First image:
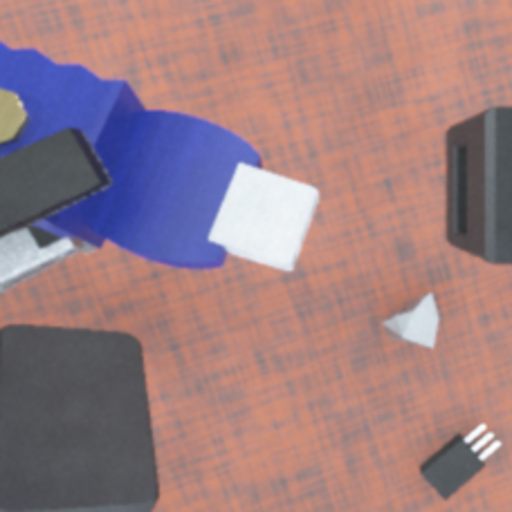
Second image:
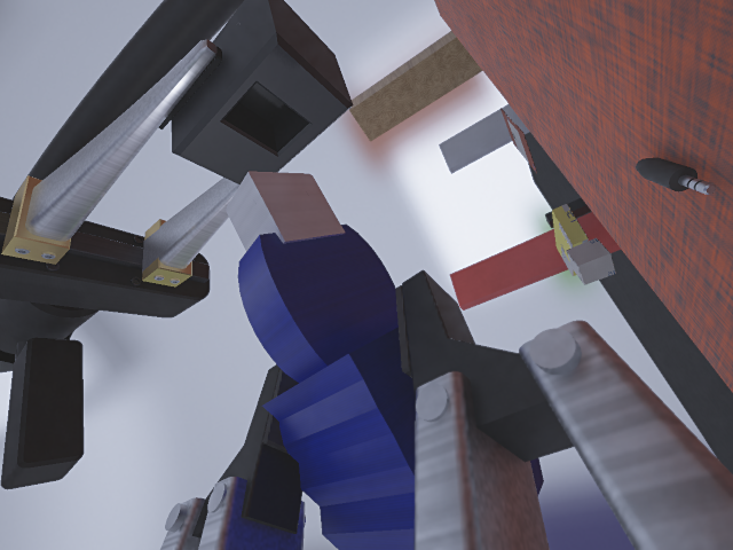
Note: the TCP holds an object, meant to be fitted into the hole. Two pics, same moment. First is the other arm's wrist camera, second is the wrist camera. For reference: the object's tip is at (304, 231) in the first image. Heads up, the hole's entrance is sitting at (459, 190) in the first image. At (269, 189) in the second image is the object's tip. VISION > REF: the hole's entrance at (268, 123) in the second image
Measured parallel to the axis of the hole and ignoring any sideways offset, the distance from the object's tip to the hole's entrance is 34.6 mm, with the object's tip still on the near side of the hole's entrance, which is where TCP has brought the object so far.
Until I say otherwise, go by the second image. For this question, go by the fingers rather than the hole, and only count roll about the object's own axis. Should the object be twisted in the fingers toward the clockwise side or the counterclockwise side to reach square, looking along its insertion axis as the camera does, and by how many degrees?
the clockwise side, 13 degrees
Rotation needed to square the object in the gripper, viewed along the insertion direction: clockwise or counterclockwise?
Clockwise
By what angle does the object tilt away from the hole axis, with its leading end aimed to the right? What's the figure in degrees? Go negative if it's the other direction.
-16
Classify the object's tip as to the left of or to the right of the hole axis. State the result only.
left
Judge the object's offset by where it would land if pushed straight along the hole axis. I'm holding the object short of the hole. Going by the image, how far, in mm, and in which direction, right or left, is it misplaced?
3 mm, left
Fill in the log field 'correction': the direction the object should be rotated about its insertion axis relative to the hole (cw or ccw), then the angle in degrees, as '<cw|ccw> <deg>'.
cw 13
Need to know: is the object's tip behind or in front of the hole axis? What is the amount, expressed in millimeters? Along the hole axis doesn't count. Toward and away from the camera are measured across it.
10 mm in front
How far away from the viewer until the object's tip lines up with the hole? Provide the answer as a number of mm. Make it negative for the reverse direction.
10
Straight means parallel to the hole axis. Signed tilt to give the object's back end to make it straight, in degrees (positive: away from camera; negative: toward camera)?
-11°
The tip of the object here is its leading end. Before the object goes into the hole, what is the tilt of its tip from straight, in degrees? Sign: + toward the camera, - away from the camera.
+11°
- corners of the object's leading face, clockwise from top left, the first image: (317, 191), (317, 202), (292, 270), (290, 263)
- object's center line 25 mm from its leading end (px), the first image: (193, 196)
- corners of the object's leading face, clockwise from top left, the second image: (248, 171), (309, 173), (285, 204), (226, 206)
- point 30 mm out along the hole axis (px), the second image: (283, 200)
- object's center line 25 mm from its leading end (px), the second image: (318, 281)
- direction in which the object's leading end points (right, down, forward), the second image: [-0.49, -0.85, 0.19]
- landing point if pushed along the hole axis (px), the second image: (252, 94)
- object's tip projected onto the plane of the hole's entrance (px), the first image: (456, 229)
